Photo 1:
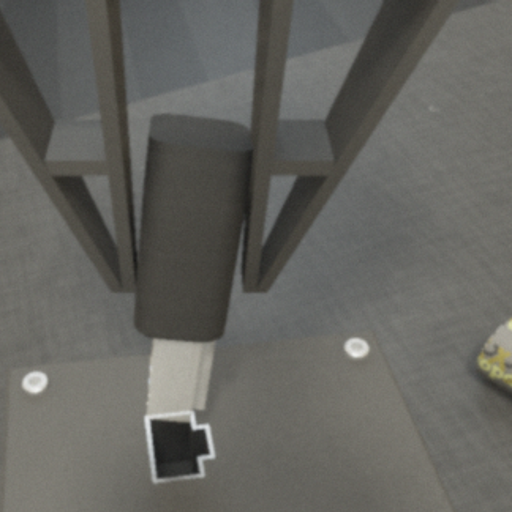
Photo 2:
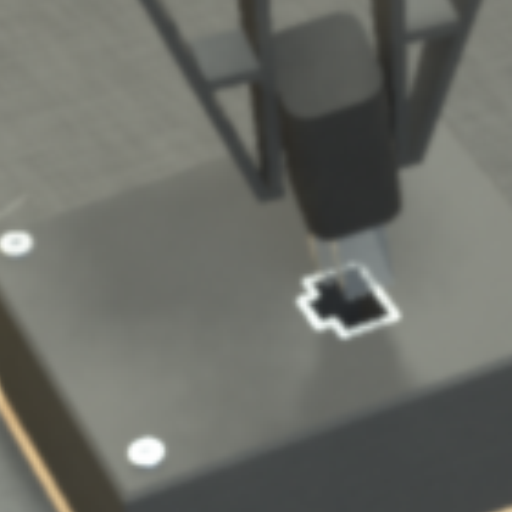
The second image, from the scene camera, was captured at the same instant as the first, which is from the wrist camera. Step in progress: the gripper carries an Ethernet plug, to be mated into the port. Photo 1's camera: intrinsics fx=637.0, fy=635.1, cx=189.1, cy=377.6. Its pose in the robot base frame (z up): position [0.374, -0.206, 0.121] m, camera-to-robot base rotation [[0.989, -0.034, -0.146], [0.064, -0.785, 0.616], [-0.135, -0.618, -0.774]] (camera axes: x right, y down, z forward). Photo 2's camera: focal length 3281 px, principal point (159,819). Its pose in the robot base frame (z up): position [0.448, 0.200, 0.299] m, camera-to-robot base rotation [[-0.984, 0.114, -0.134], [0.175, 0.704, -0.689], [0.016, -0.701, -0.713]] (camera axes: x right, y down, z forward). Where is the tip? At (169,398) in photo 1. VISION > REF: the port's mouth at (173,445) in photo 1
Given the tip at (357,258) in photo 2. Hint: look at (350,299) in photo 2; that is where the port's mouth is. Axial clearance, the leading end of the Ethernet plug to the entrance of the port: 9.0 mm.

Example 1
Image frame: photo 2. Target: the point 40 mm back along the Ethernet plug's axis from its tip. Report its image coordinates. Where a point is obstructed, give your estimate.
(324,69)
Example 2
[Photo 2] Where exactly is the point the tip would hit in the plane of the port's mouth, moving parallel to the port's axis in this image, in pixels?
(361,311)
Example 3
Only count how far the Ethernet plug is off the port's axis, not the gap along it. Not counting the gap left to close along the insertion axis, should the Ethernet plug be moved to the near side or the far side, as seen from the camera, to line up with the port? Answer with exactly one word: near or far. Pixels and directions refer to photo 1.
near
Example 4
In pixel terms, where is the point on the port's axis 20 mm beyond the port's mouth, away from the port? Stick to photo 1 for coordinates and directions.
(171,367)
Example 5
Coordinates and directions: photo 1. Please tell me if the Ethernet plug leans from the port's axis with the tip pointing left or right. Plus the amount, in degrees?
Left, 7°
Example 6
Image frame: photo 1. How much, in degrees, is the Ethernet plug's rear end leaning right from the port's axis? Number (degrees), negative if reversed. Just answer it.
7
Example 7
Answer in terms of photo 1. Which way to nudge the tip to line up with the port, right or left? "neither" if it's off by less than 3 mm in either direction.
neither
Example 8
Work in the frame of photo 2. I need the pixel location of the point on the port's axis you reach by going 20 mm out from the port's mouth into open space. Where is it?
(340,180)
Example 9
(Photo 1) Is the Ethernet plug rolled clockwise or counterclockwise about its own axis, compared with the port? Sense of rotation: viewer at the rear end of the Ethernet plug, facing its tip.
Clockwise
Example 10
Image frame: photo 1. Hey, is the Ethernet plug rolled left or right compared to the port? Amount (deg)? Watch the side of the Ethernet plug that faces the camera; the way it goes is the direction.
Left, 8°
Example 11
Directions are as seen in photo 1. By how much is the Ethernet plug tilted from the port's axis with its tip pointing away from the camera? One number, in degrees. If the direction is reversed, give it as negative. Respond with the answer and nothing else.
-15
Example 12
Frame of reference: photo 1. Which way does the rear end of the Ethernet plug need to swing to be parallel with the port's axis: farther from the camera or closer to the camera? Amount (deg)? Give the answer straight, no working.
Closer, 15°
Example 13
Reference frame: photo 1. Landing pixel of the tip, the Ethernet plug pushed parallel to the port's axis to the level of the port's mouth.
(170,430)
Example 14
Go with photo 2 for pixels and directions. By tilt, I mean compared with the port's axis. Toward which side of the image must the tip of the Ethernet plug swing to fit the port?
Left
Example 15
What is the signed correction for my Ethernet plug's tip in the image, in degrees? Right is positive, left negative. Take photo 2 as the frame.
-3°
